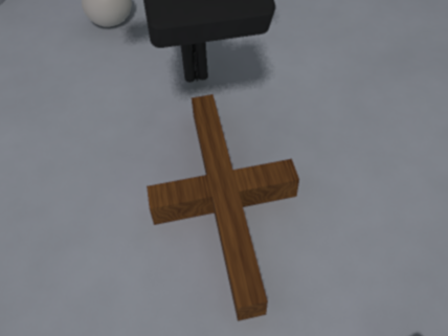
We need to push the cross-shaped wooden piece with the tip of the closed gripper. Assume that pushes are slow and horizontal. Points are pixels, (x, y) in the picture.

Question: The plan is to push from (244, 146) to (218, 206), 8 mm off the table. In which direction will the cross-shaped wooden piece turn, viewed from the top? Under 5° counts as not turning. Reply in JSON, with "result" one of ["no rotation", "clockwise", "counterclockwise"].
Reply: {"result": "no rotation"}
